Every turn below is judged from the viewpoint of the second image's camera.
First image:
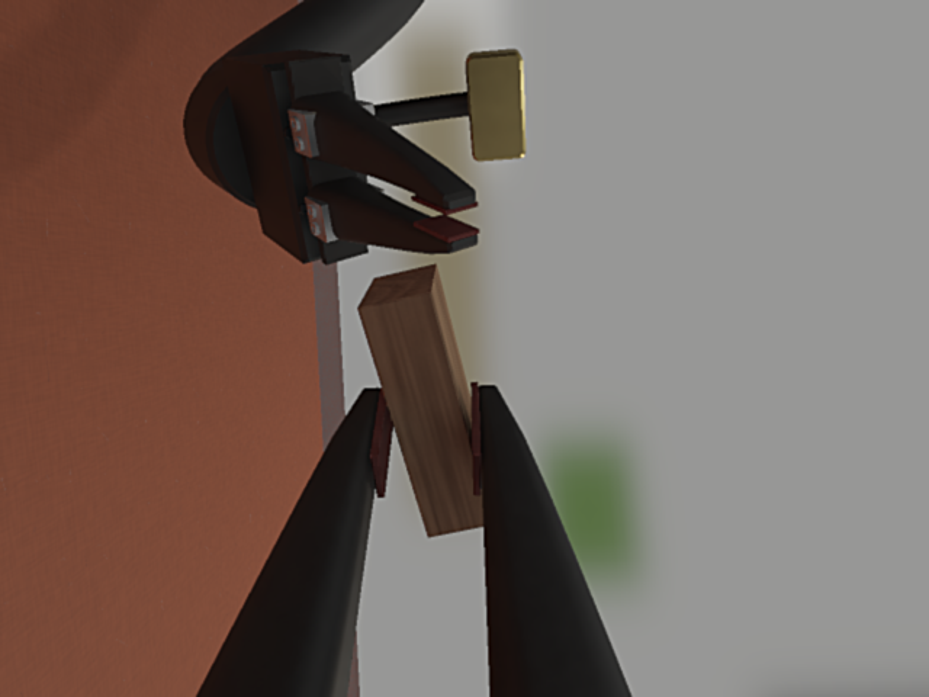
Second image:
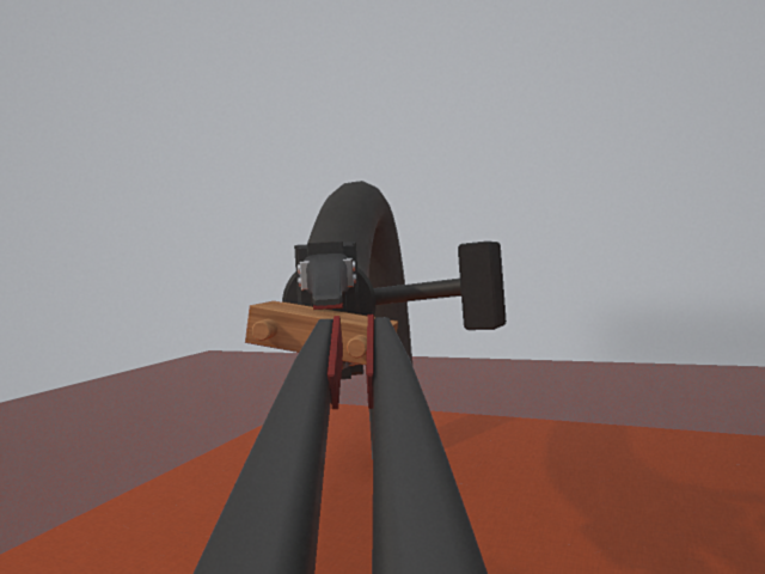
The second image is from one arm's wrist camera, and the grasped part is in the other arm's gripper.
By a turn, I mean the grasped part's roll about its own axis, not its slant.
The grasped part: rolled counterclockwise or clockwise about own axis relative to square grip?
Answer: Clockwise

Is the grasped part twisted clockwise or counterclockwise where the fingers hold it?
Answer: Clockwise

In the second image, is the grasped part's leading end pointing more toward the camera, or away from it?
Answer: Toward
